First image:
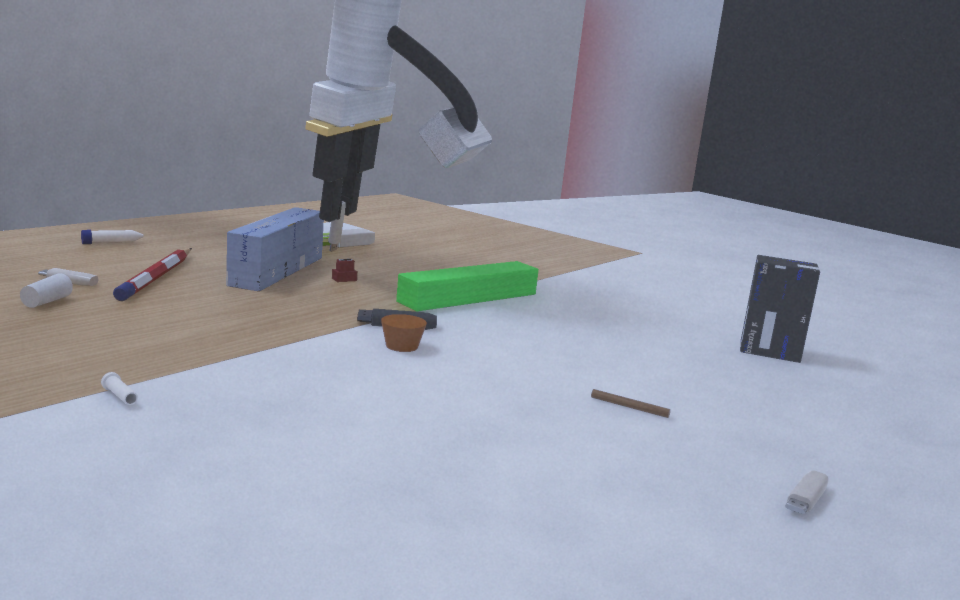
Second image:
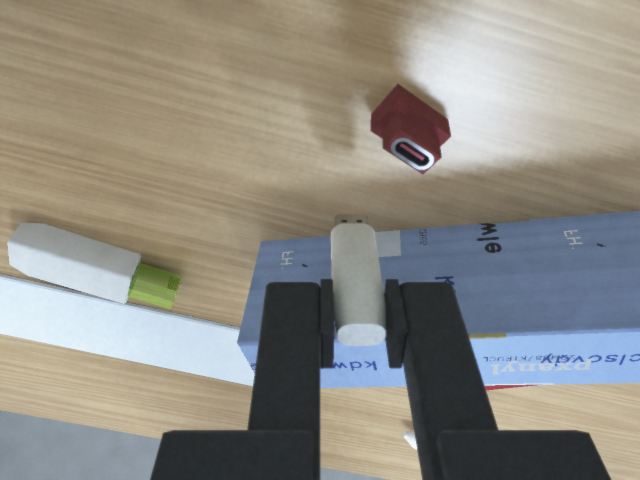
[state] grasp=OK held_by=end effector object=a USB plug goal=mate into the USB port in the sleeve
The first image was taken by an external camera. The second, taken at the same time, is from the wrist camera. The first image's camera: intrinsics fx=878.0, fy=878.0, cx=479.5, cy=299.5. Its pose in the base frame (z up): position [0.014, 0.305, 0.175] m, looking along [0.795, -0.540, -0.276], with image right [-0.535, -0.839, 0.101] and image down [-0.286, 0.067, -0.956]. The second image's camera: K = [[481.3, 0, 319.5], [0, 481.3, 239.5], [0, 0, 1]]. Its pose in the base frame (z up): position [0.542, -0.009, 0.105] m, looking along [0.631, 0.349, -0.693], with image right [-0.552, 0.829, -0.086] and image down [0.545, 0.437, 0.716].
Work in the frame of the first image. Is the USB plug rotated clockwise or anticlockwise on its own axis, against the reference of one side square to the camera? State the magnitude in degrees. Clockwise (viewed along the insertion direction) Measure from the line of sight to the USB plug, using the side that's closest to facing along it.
Hard to tell from this view: probably between 38° clockwise and 4° anticlockwise. A closer look or another angle would help.
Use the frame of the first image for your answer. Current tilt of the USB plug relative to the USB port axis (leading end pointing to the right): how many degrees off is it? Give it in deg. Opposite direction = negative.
-4
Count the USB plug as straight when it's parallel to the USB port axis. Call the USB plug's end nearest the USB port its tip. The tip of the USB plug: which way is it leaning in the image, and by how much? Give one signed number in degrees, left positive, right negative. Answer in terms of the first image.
4°
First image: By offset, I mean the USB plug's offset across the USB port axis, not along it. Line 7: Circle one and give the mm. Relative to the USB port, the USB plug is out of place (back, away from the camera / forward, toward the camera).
Back, away from the camera, 21 mm
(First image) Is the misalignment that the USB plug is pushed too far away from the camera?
Yes
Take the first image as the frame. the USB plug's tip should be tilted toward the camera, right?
yes
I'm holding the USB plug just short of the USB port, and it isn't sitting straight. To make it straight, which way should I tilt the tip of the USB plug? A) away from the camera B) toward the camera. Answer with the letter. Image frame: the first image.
B
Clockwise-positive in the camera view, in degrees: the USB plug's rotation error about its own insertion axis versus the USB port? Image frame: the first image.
-34°
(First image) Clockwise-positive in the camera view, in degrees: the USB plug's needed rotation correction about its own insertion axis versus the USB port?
34°
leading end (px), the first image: (333, 250)
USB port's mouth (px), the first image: (345, 259)
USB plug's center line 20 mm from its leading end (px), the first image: (336, 225)
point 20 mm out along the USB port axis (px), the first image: (347, 233)
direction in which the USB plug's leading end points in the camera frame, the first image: [-0.20, 0.90, 0.40]
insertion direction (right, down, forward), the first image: [-0.10, 0.96, 0.28]
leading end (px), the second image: (351, 217)
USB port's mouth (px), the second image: (412, 154)
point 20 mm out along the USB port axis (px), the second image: (417, 215)
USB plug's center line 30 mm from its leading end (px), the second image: (358, 303)
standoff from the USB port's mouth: 1 mm
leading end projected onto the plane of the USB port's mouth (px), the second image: (351, 213)
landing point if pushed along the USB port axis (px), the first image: (333, 252)
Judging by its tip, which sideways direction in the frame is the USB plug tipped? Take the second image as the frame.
Left
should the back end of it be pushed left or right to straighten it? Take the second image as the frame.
left
